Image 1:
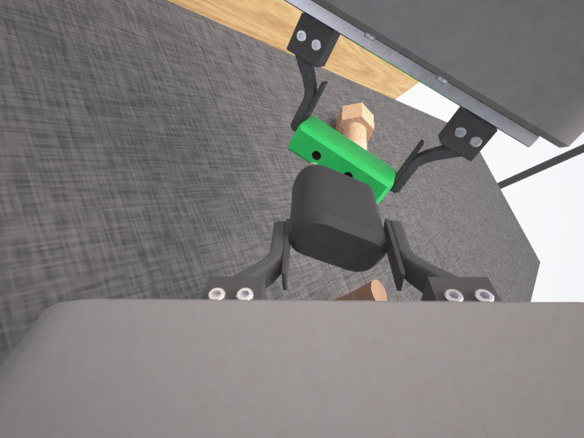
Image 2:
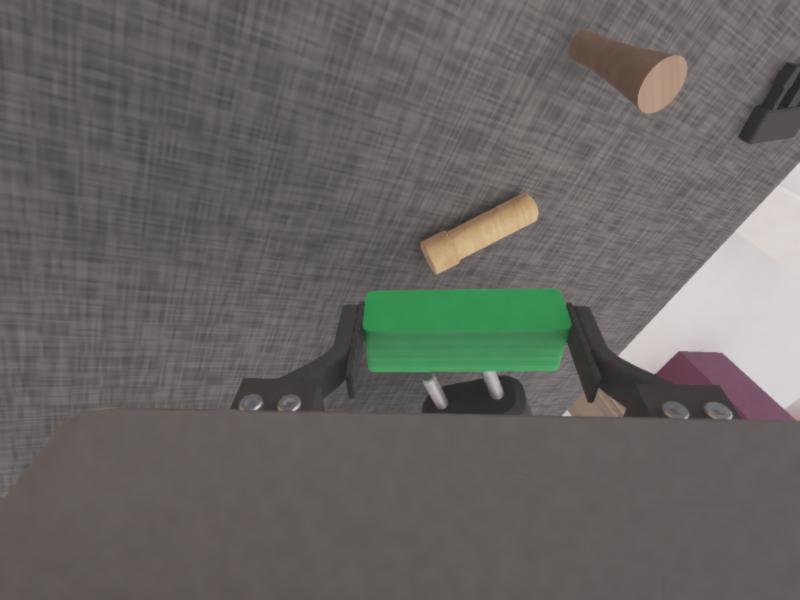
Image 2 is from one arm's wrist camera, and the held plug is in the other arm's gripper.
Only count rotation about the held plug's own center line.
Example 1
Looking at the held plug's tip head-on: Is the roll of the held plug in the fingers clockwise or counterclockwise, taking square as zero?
Counterclockwise

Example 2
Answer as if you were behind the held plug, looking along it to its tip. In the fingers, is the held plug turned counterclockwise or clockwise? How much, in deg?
Clockwise, 26°

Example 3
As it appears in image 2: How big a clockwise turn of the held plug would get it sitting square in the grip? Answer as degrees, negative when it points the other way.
26
